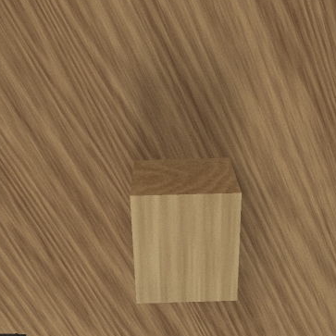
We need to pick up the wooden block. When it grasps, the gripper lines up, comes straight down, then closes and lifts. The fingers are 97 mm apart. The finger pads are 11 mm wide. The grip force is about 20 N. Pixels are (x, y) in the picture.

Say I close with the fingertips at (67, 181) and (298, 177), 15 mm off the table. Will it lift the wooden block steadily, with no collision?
Yes
